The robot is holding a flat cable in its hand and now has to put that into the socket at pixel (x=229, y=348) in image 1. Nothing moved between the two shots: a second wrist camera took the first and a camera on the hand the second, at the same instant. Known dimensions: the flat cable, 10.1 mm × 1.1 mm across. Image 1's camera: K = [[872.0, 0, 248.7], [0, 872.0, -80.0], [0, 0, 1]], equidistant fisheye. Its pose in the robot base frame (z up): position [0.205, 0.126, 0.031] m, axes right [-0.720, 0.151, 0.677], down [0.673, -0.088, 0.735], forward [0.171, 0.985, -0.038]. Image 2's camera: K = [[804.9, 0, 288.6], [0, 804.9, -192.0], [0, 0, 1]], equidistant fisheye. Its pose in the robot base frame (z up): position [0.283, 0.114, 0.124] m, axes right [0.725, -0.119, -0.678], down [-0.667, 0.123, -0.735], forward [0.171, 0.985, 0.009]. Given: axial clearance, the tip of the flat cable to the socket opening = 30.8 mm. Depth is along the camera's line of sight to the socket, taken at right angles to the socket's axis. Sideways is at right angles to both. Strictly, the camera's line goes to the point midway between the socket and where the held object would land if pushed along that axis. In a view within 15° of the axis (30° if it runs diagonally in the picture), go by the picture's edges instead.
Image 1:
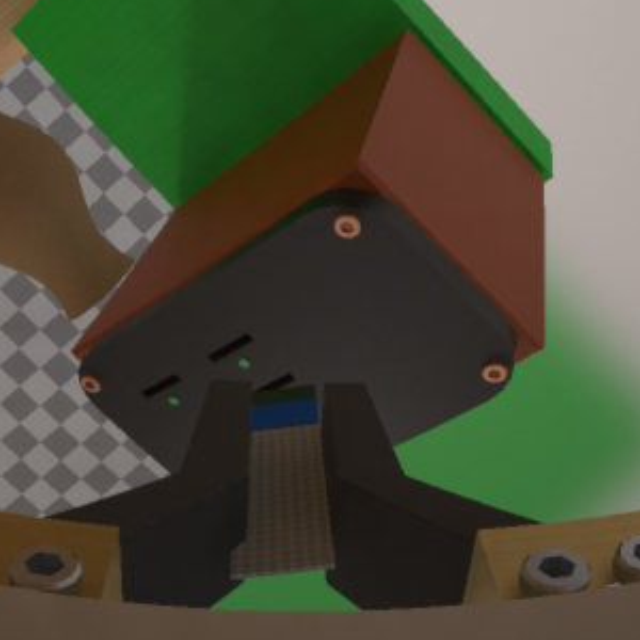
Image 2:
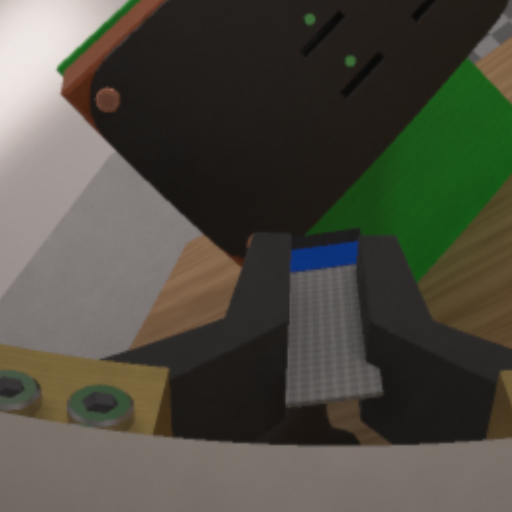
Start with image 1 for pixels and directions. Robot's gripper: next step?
Tilt the flat cable's tail end 10° to the left and 19° away from the viewer, pivoting on its tip. Turn it 34° anticlockwise, as seen from its tail end. Move the flat cable 9.6 mm to the left and 26.0 mm away from the viewer. Then guide it straight in.

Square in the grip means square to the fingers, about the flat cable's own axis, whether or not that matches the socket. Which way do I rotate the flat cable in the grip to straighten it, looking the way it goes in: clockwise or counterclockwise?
clockwise

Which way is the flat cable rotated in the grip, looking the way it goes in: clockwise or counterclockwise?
counterclockwise
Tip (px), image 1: (277, 392)
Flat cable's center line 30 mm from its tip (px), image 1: (281, 526)
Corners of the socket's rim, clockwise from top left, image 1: (207, 356), (246, 334), (252, 340), (213, 362)
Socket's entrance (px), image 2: (363, 75)
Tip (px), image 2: (325, 235)
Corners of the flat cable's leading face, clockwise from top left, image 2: (290, 237), (359, 227), (360, 233), (291, 243)
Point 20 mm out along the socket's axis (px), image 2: (405, 81)
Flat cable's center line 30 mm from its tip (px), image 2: (332, 357)
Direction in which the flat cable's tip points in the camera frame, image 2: [0.02, 0.02, 1.00]
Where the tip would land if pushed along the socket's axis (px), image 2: (274, 193)
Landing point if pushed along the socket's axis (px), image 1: (327, 268)

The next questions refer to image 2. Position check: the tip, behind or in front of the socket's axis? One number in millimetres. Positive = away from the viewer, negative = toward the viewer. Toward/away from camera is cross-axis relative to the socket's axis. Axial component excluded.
-5.8

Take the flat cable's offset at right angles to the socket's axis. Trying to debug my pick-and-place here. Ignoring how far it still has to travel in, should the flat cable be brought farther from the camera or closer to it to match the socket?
Farther
